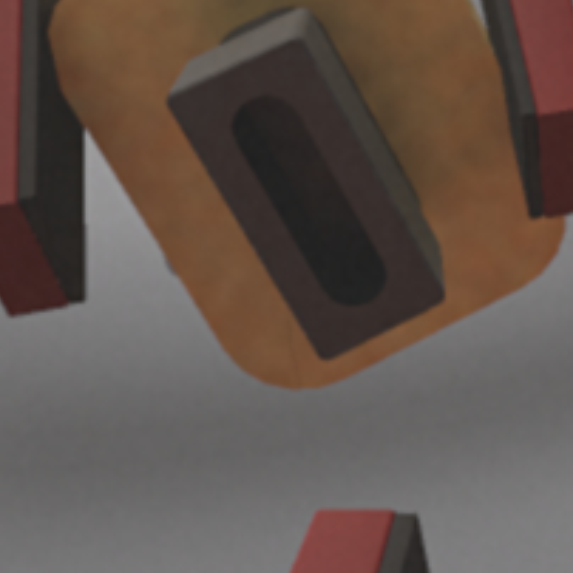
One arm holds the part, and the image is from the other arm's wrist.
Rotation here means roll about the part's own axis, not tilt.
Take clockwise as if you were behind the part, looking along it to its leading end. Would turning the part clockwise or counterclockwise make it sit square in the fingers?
counterclockwise
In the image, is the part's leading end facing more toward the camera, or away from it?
toward
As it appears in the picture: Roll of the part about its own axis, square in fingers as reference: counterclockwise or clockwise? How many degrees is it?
counterclockwise, 18 deg
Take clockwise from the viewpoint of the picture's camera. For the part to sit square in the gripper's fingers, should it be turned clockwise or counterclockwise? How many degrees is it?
clockwise, 18 deg
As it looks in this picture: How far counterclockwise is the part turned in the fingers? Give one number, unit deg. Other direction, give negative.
18
